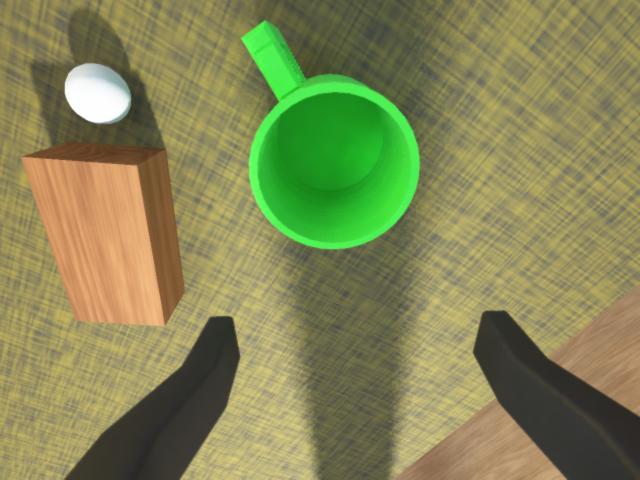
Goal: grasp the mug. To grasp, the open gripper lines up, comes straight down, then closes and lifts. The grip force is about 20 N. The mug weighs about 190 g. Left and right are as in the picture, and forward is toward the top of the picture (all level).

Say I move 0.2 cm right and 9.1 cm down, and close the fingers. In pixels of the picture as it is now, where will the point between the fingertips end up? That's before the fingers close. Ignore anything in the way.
(345, 220)

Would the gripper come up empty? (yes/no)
yes
